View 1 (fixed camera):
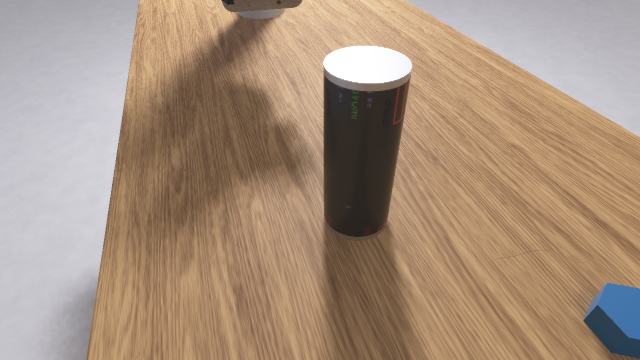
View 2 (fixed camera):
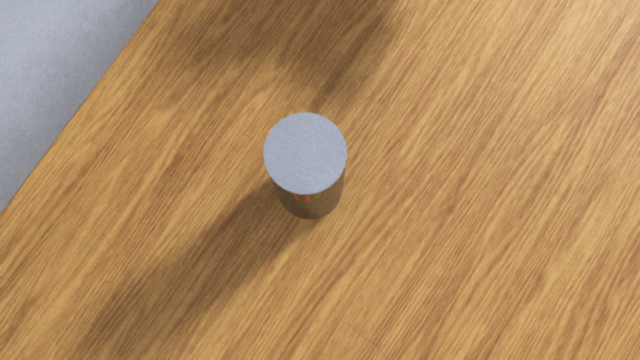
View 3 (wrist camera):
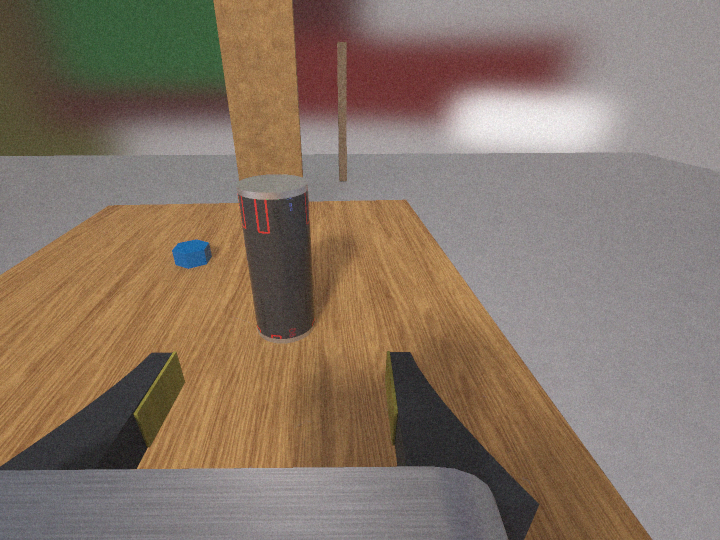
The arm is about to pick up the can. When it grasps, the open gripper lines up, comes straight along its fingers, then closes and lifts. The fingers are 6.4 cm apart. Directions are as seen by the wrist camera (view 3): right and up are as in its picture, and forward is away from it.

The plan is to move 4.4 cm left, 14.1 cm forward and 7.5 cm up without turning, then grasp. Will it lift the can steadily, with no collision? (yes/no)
no
